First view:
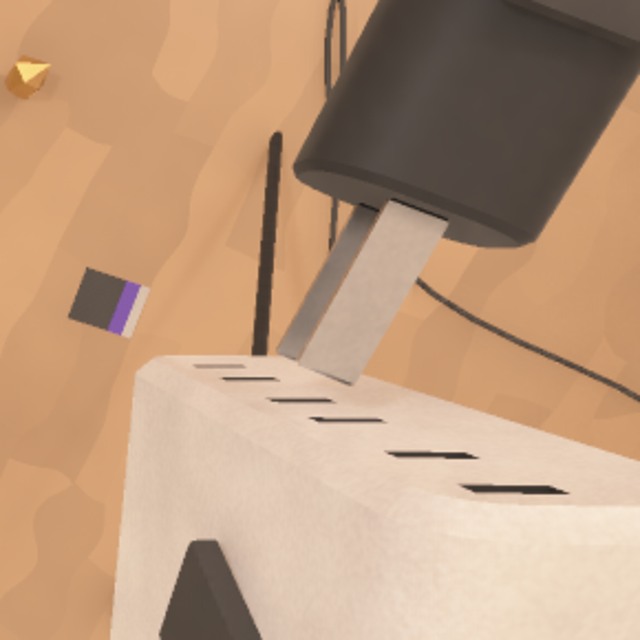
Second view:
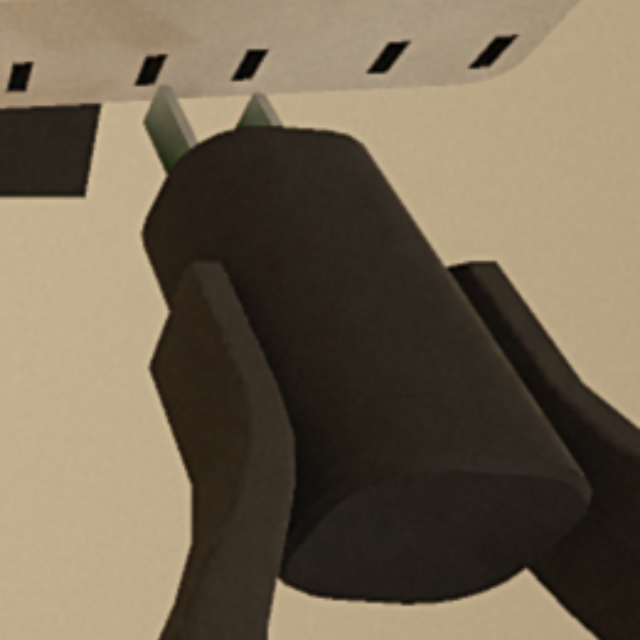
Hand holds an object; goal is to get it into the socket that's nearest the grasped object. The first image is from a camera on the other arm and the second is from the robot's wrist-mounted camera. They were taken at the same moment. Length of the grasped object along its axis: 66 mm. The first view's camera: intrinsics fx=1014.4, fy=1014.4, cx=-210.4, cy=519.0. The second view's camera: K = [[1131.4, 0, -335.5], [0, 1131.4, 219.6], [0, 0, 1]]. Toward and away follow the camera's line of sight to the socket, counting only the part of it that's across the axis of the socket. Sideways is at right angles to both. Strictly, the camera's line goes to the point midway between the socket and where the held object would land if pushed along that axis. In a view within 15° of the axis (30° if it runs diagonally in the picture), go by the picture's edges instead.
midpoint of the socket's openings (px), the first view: (323, 409)
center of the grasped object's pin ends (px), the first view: (311, 369)
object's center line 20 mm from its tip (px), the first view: (406, 200)
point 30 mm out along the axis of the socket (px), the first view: (364, 136)
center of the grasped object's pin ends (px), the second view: (201, 106)
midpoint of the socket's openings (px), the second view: (199, 67)
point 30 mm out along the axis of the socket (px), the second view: (243, 271)
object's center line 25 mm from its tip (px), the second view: (268, 233)
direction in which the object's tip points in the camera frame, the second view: [0.03, -0.68, 0.73]
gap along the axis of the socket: 4.8 mm
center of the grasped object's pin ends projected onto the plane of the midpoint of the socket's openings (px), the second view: (195, 76)
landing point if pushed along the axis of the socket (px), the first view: (305, 409)
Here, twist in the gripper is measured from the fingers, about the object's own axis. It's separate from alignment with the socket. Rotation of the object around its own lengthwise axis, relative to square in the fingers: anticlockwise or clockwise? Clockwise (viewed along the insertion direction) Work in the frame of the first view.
clockwise
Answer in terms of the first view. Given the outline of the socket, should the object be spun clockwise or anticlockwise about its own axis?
anticlockwise
